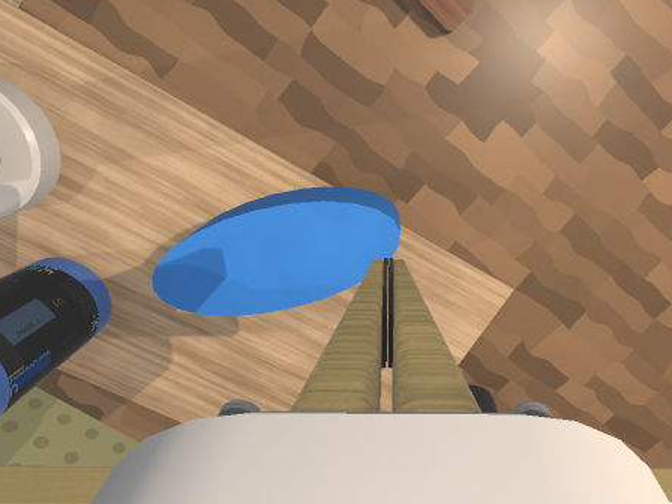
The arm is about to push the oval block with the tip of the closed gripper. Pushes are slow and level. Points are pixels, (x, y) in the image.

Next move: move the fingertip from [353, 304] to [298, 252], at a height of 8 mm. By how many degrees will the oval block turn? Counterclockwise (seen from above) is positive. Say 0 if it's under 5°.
0
